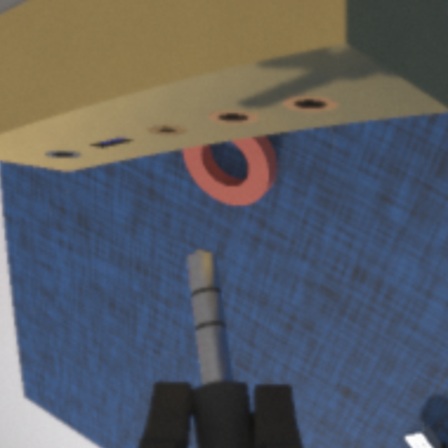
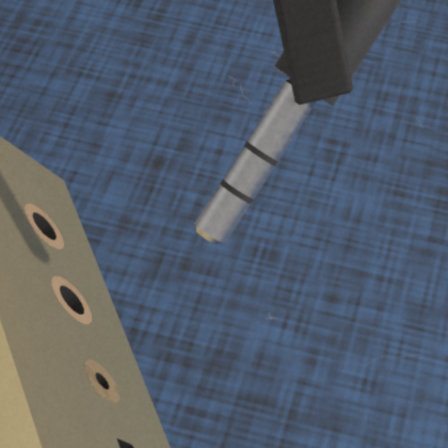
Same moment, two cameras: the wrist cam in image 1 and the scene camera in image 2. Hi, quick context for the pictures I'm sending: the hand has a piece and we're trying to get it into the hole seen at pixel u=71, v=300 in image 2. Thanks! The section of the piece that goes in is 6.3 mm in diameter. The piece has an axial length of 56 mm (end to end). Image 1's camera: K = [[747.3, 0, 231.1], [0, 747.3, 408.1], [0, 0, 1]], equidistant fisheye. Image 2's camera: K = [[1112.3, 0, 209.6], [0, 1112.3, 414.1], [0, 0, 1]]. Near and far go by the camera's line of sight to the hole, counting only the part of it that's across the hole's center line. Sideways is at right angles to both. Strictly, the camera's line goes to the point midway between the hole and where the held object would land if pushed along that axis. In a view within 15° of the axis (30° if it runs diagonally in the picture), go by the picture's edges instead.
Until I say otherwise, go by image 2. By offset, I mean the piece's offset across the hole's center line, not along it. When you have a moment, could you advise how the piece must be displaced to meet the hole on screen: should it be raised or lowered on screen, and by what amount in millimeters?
Raised, 6.0 mm

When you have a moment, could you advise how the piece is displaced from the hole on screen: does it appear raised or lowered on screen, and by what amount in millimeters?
Lowered, 6.0 mm

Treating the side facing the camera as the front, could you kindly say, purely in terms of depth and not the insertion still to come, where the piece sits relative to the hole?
In front of it

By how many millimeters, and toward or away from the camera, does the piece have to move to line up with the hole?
5.2 mm away from the camera.

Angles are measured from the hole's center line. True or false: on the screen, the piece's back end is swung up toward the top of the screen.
True

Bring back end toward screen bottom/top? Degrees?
Toward screen bottom, 19.7°

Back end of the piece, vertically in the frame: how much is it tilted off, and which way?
19.7°, up
